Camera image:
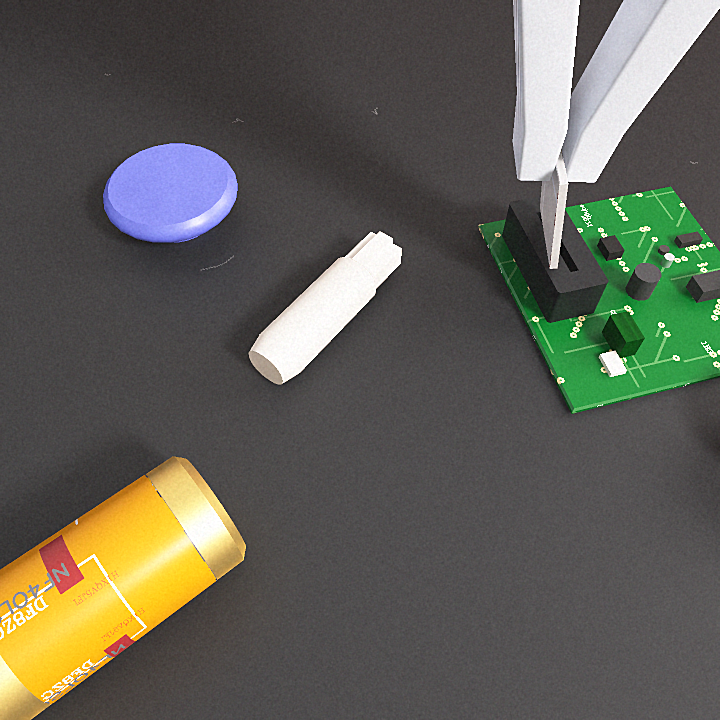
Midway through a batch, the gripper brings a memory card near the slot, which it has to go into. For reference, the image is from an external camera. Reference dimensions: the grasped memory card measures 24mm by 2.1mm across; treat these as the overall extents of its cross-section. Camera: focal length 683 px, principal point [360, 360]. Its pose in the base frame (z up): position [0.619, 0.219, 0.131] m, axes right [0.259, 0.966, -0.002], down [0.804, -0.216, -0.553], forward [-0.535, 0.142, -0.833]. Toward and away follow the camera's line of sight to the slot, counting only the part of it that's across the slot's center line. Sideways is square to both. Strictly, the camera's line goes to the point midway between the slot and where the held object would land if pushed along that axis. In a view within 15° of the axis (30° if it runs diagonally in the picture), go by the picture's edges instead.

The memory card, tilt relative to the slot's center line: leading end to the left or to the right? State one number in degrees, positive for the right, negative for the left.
8
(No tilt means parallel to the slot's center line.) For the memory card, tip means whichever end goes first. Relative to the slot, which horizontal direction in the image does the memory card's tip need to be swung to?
Left
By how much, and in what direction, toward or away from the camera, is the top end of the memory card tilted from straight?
4° toward the camera
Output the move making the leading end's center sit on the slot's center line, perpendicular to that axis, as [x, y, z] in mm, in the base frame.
[0.2, 3.2, 0.0]
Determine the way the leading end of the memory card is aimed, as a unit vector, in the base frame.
[0.03, 0.15, -0.99]
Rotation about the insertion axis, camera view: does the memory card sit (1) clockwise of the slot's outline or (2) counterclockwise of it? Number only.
1
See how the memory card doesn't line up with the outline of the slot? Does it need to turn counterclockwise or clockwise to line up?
counterclockwise
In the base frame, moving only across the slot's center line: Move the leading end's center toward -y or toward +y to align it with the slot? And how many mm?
+y, 3.2 mm
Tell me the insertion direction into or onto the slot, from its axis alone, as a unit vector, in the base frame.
[0.00, 0.00, -1.00]
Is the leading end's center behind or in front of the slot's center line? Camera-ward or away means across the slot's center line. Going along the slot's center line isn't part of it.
in front
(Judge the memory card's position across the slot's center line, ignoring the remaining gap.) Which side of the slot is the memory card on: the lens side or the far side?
the lens side
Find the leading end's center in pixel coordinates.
[548, 237]
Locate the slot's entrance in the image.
[556, 240]
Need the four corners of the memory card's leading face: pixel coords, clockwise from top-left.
[539, 207], [547, 207], [557, 268], [549, 269]
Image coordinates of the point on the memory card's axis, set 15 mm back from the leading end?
[552, 199]
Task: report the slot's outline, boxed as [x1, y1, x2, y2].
[536, 211, 578, 272]
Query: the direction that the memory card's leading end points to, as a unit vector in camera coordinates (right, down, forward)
[0.16, 0.54, 0.83]
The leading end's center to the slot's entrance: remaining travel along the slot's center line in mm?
2.1 mm
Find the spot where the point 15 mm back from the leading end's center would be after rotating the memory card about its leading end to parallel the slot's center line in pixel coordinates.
[560, 198]
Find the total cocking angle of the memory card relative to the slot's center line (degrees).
9 deg
